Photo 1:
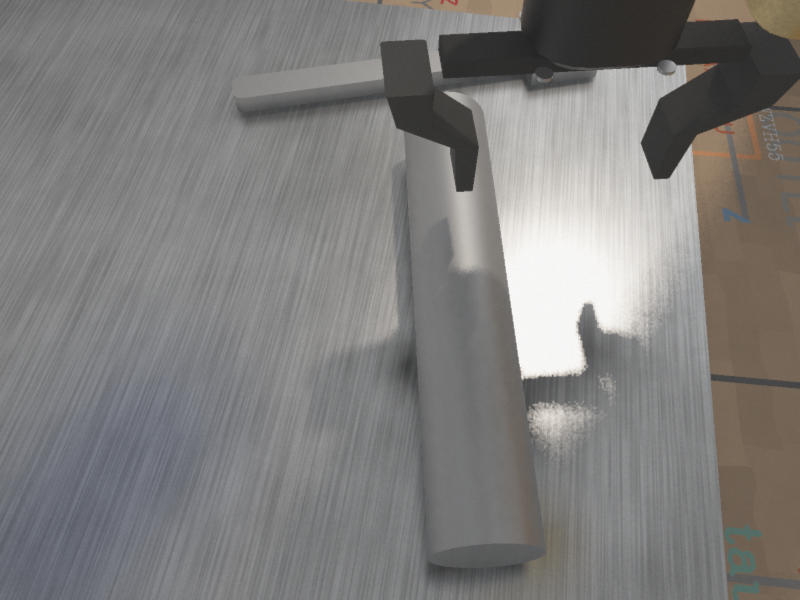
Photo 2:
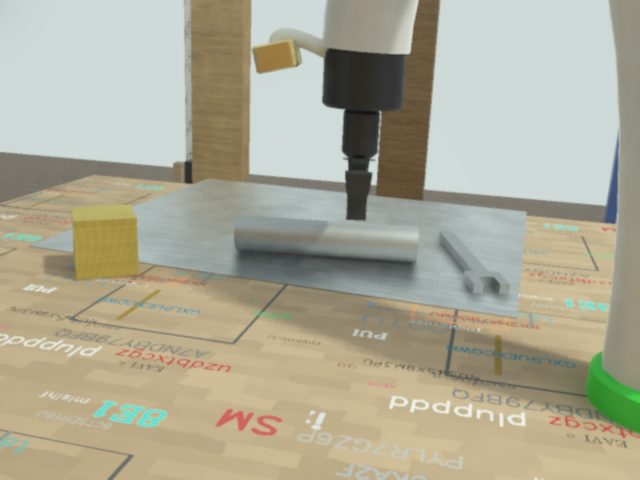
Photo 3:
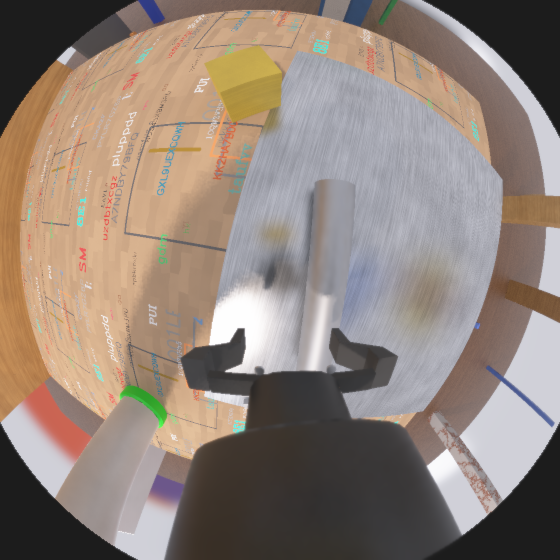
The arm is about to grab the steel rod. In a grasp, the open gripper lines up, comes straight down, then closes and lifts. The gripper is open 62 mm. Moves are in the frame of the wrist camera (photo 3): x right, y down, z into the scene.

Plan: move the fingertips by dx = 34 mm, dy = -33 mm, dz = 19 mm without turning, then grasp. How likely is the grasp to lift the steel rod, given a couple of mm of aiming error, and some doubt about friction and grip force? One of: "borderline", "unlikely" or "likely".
unlikely

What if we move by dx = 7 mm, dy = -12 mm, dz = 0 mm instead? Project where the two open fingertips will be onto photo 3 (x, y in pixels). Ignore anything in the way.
[255, 322] and [340, 321]

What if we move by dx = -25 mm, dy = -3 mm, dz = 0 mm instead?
[213, 332] and [297, 335]

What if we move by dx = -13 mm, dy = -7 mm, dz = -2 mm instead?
[227, 328] and [313, 330]

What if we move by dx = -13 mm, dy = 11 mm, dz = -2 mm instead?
[229, 351] and [313, 353]

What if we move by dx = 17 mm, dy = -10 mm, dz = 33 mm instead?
[270, 316] and [339, 316]

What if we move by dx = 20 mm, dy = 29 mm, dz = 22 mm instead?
[274, 362] and [343, 360]
